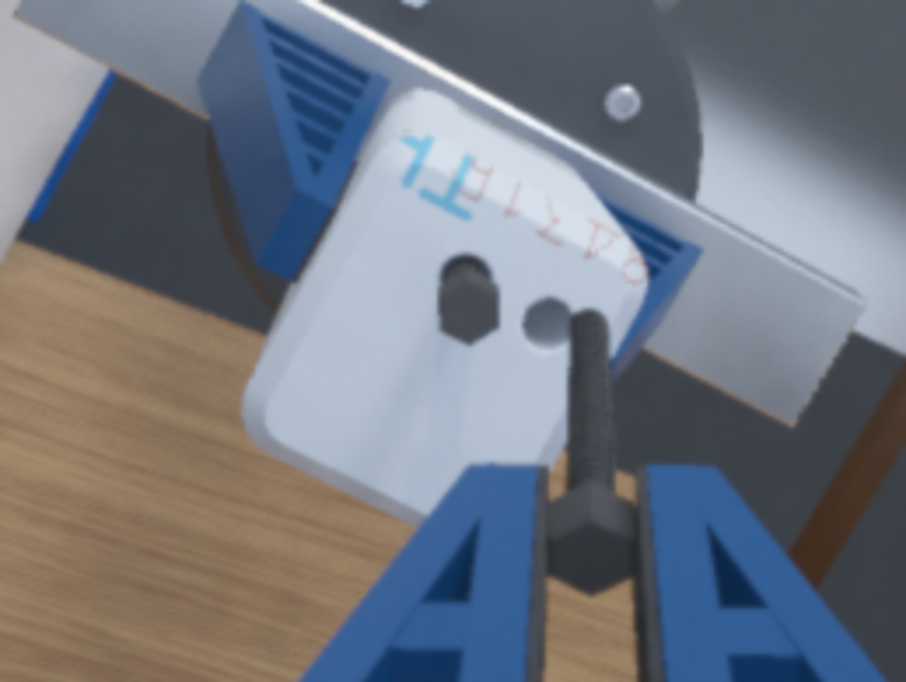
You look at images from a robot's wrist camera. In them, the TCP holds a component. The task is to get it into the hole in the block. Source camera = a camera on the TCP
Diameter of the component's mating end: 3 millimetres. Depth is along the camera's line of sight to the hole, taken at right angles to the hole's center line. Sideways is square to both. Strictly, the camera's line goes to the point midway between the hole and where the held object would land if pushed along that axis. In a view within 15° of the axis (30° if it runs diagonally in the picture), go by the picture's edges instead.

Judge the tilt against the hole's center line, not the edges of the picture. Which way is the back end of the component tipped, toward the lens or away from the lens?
Away from the lens
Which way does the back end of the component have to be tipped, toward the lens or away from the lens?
Toward the lens
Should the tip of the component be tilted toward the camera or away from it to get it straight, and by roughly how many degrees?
Away from the camera, 10°
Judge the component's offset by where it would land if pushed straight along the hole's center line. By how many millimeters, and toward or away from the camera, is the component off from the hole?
3.2 mm toward the camera.
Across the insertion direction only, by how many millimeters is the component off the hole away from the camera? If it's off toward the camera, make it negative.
-3.2 mm
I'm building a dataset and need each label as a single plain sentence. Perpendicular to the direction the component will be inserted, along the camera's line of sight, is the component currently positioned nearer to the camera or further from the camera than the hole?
It is positioned nearer to the camera.
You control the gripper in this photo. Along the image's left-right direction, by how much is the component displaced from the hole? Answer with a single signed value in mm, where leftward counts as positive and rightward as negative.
-2.9 mm
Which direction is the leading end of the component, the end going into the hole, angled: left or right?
right
